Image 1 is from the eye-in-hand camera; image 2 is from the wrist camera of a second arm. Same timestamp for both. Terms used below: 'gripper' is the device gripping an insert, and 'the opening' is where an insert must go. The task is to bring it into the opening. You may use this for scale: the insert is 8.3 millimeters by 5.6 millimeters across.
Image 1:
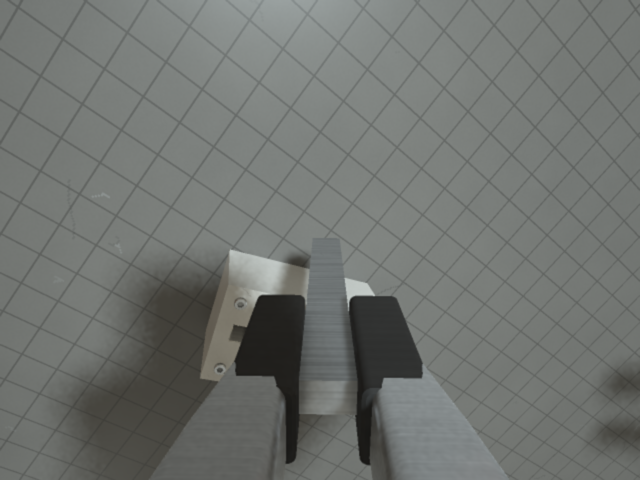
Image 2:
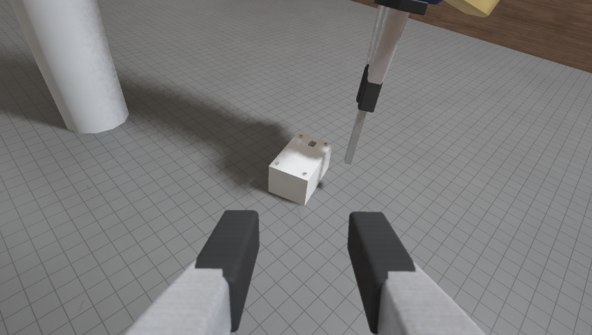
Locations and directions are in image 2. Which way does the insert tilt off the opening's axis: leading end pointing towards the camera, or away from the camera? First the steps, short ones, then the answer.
If it were straight, the insert would be seen about 52° from end-on
It's seen about 63° from end-on
Its rear end leans 63 - 52 = 11° away from the camera, so its leading end points towards the camera
So: towards
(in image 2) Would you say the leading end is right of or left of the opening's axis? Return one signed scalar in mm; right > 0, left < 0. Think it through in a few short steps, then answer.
Leading end at (347,161), opening at (312,143)
Gap along the axis ≈ 5.0 mm
Pushed straight in, it lands at (346,166)
Its miss has a component of 37.6 px right
Scale that way ≈ 1.1 px/mm
Offset = 37.6 / 1.1 = 34.2 mm
So: 34.2
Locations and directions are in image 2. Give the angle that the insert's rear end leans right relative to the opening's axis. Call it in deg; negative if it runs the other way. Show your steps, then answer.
Leading end at (347,161)
30 mm back along its center line: (356,130)
If it were straight, that would be at (354,133)
The difference has a component of 2.3 px right
At about 1.24 px/mm, that's 2.3 / 1.24 = 1.9 mm
Its rear end leans asin(1.9 / 30) = 4° that way, so its leading end points left
So: 4
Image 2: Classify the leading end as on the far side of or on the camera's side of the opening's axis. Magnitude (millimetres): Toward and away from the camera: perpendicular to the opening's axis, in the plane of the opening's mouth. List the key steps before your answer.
Image 2: leading end at (347,161), opening at (312,143)
Image 1: leading end at (326,246), opening at (244,335)
Let g be the gap along the axis, d the offset away from image 2's camera, and s the offset to the right in image 2
s ≈ 34.2 mm
In image 2 it looks -11.6 mm out along the axis: 0.81 g + 0.59 d - 0.04 s = -11.6
In image 1 it looks 25.8 mm across the axis (right is positive): -1.0 d + 0.05 s = 25.8
Solving: g = 4.9 mm, d = -24.1 mm
So: camera's side, 24.1 mm
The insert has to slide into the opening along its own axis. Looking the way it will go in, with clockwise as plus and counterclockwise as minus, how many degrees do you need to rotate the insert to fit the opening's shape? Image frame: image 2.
+18°
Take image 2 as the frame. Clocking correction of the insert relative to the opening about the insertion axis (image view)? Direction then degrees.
CW 18 deg
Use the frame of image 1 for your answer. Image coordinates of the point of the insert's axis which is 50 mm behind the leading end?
(326,320)
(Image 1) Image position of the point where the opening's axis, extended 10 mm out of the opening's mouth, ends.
(244,352)
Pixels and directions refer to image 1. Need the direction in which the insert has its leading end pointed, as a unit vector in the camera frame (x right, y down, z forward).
[0.01, -0.28, 0.96]
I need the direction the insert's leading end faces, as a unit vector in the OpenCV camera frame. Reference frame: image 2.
[-0.17, 0.84, 0.51]
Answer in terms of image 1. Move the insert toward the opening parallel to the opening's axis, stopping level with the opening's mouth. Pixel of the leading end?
(323,241)
